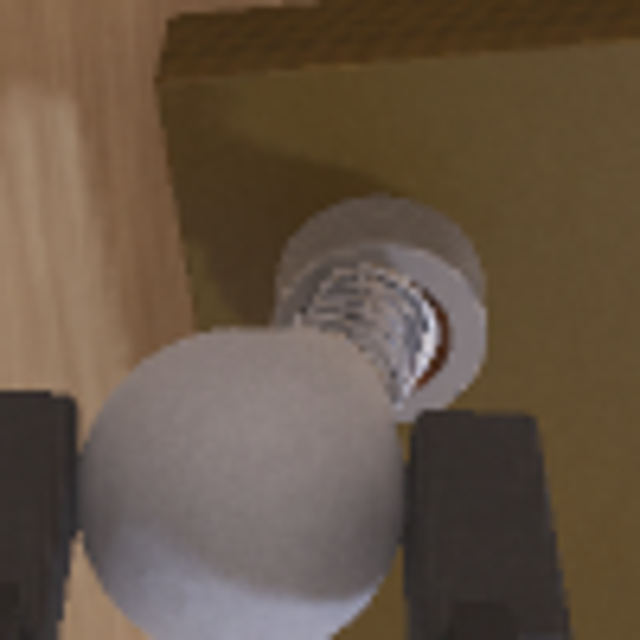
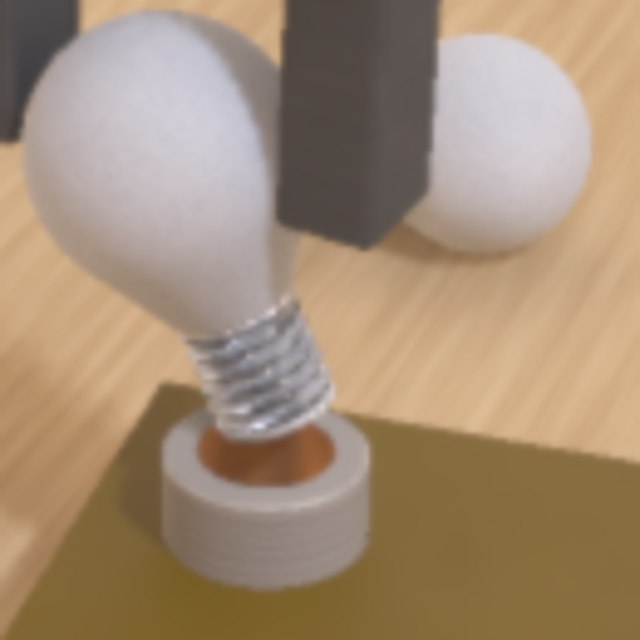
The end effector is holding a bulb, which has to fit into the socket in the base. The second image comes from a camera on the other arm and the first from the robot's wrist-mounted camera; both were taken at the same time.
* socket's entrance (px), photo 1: (379, 338)
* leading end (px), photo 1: (379, 320)
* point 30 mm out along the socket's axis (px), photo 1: (378, 543)
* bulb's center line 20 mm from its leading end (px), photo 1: (282, 443)
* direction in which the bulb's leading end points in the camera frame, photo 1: [0.38, -0.47, 0.79]
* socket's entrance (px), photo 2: (266, 450)
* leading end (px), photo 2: (279, 412)
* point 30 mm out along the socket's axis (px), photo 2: (266, 166)
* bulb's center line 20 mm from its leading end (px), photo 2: (198, 226)
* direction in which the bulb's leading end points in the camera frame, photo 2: [0.29, 0.81, 0.51]
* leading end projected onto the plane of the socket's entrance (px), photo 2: (279, 432)
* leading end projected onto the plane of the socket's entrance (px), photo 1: (379, 307)
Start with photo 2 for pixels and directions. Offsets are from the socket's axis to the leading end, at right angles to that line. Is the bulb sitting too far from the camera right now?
Yes
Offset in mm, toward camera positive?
-3 mm
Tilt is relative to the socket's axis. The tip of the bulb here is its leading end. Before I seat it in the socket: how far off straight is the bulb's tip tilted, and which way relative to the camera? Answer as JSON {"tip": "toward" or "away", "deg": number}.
{"tip": "toward", "deg": 8}
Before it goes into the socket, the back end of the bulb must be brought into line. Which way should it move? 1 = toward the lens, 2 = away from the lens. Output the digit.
1
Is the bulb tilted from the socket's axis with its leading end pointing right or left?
right
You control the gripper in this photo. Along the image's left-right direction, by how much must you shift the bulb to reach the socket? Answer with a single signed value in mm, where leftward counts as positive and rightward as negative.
+1 mm
